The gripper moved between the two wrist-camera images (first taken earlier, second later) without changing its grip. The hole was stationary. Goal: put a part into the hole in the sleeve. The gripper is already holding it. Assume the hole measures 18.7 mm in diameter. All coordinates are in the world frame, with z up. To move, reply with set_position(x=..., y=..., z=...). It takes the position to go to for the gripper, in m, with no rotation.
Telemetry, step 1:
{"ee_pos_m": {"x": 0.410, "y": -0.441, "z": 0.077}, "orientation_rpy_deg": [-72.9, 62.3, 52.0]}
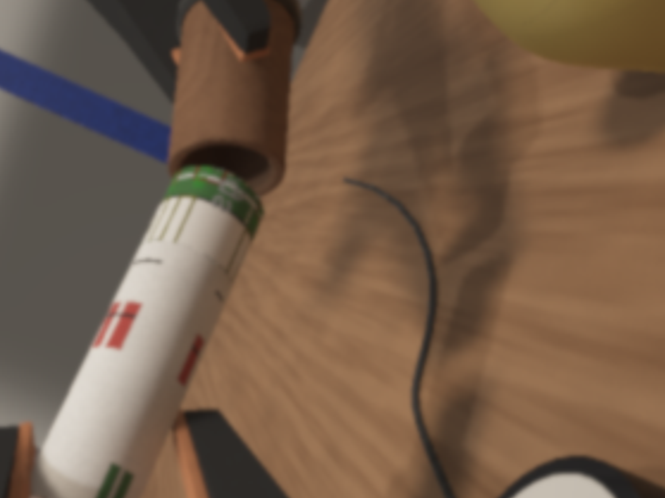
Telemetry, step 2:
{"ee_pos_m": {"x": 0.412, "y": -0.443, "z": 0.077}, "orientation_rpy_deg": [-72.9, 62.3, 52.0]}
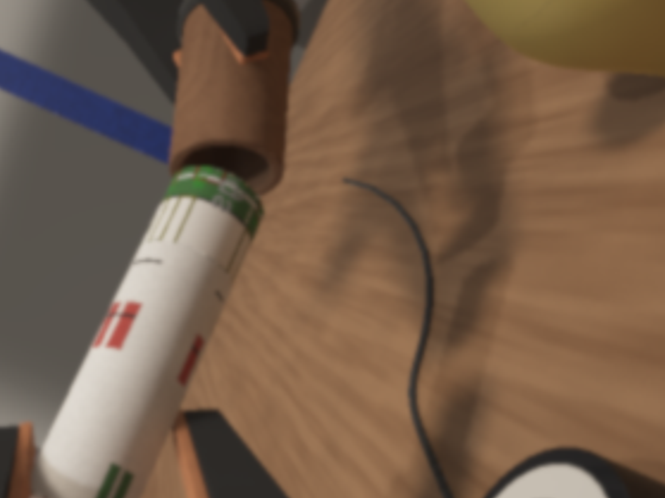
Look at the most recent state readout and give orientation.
[-72.9, 62.3, 52.0]
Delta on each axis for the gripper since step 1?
{"x": 0.002, "y": -0.002, "z": 0.000}
